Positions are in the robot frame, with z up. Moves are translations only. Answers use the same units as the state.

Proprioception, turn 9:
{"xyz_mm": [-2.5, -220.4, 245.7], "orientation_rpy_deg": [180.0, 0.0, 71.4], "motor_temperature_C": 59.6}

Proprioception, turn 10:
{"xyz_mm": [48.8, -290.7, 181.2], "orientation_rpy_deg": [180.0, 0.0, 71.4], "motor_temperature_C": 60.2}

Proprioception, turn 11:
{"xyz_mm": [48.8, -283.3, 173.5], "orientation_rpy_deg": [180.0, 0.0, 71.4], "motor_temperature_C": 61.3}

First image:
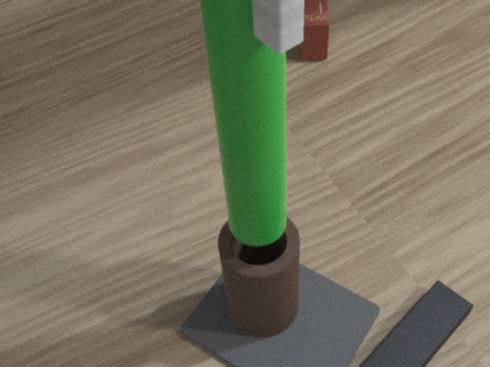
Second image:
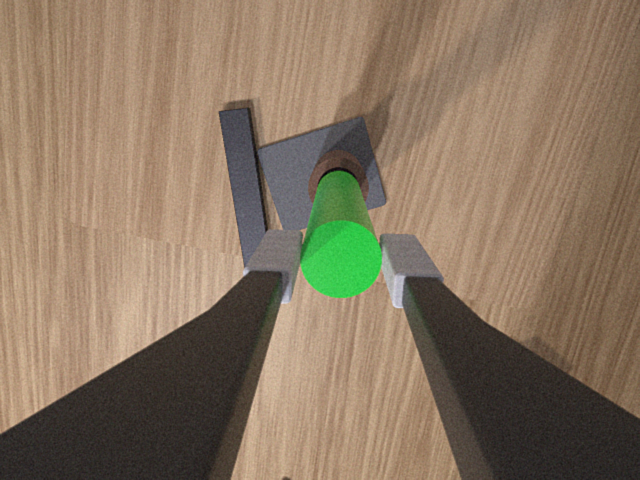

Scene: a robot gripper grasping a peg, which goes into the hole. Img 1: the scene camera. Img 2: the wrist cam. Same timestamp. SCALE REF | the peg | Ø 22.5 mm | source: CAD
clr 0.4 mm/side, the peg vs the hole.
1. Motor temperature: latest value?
61.3 C
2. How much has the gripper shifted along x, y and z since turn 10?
[0.0, 7.4, -7.7]
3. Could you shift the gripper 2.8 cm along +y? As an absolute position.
[48.8, -255.3, 173.5]
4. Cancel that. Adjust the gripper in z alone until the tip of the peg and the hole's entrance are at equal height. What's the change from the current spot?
[0.0, 0.0, -13.4]
